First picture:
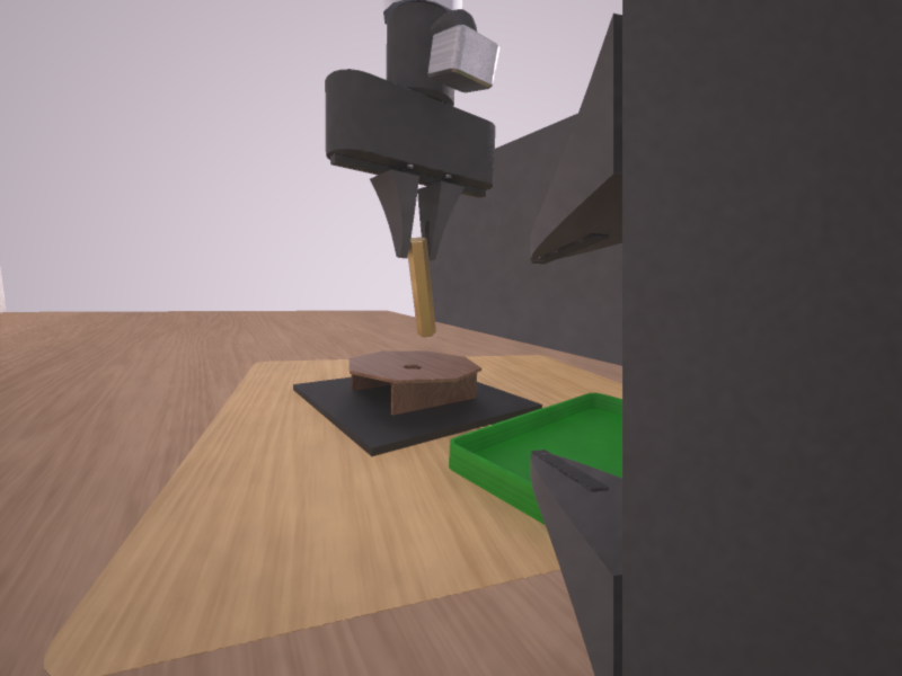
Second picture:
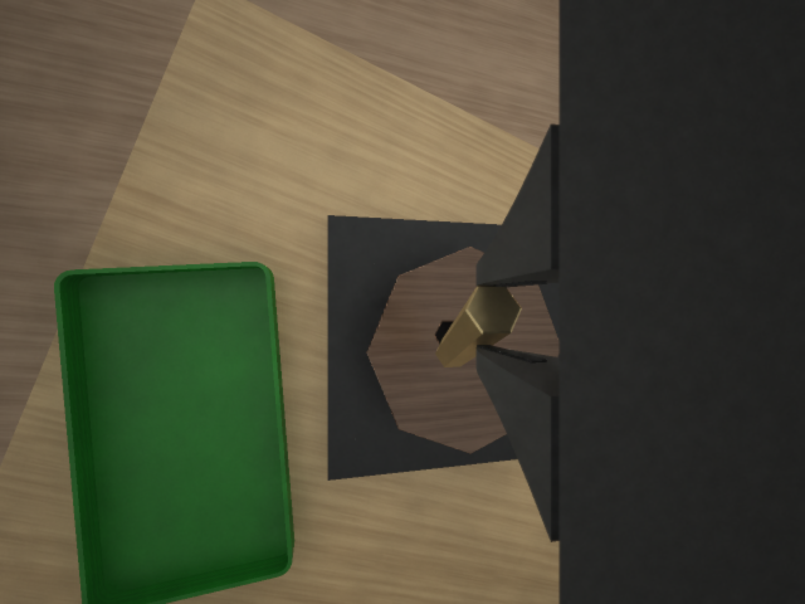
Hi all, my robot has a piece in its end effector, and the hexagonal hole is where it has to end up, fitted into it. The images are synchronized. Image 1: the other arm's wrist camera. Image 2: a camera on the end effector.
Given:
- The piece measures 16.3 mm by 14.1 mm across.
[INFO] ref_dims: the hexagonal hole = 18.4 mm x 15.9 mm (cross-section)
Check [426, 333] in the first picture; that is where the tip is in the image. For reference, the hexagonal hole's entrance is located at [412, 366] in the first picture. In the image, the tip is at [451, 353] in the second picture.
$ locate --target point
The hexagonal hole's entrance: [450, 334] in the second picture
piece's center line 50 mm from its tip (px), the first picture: [420, 278]
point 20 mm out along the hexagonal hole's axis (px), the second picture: [463, 338]
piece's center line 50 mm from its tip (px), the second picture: [471, 332]
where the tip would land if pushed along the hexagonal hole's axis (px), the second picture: [432, 345]
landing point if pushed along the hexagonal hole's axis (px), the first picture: [425, 368]
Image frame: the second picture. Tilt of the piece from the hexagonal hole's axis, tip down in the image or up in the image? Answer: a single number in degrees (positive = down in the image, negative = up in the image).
13
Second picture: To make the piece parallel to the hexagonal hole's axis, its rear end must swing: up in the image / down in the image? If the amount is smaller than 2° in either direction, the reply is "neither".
down
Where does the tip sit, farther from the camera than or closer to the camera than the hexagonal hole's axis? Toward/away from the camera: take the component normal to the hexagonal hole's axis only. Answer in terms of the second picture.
closer
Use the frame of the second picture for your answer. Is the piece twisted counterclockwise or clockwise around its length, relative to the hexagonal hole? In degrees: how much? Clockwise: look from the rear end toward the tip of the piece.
0°
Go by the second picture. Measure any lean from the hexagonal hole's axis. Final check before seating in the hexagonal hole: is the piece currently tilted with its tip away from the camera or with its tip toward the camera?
It is tilted with its tip 17° away from the camera.
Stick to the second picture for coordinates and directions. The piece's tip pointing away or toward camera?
away
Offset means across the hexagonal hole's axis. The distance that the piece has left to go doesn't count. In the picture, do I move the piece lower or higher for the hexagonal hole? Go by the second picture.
Move it higher in the picture.
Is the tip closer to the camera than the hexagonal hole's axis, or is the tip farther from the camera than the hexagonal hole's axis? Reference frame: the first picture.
closer
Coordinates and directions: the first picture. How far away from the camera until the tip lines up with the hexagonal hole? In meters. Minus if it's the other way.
0.006
